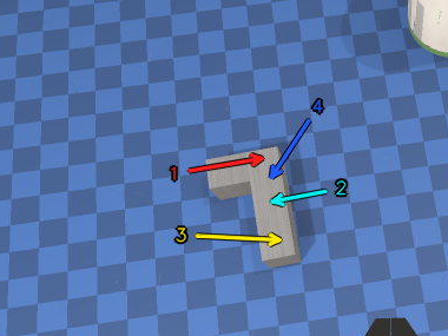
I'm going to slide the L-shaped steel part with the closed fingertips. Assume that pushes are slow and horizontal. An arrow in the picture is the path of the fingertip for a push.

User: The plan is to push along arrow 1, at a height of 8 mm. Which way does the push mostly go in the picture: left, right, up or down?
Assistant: right

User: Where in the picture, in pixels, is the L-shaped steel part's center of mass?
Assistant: (263, 199)

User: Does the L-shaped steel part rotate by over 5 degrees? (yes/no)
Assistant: yes
